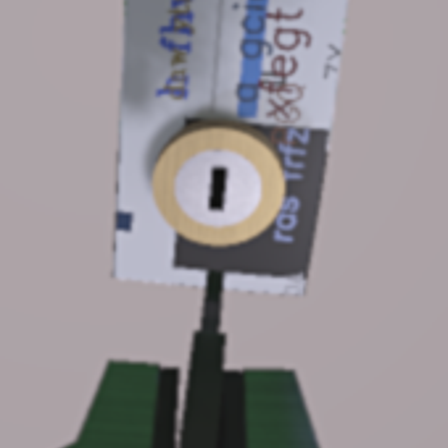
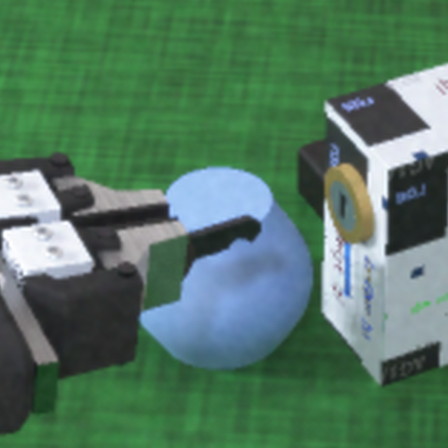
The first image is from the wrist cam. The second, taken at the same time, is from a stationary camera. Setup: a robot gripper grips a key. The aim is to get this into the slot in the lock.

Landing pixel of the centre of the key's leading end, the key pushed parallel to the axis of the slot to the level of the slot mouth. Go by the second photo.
(341, 199)
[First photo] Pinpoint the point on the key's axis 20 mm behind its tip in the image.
(204, 375)
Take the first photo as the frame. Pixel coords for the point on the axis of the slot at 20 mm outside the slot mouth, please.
(211, 255)
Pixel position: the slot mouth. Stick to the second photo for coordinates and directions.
(343, 206)
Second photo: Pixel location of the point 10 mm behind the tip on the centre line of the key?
(224, 236)
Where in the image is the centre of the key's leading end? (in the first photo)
(214, 280)
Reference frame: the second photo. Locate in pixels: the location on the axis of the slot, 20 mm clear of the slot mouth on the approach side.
(275, 227)
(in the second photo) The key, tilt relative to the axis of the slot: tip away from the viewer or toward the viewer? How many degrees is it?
0°
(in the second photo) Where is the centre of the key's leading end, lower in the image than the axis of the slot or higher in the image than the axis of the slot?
Higher
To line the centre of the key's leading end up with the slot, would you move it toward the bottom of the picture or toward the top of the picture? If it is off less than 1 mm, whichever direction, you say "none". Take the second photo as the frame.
Down
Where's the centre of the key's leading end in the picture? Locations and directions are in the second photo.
(259, 225)
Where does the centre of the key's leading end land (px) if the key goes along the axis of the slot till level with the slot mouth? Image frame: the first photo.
(222, 197)
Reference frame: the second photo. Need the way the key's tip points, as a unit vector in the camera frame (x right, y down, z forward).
[0.86, -0.28, 0.42]
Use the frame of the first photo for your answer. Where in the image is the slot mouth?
(217, 188)
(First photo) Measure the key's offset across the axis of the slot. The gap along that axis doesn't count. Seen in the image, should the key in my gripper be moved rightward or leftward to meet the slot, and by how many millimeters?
Leftward, 0.9 mm
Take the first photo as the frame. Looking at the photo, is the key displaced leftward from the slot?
No
